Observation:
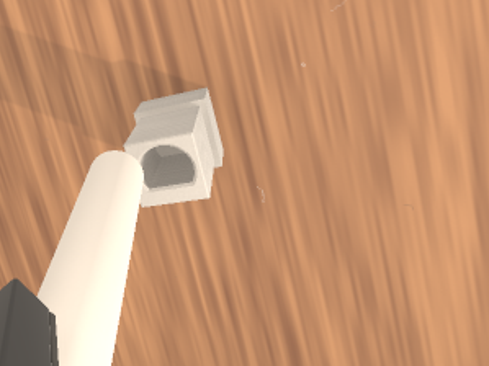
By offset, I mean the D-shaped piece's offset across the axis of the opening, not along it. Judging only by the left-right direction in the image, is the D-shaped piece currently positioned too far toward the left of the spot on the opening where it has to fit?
Yes

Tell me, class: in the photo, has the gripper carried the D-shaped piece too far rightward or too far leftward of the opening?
It has carried it too far leftward.

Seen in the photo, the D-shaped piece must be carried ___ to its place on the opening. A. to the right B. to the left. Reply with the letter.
A

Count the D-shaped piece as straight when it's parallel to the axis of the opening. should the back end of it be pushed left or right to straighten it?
left
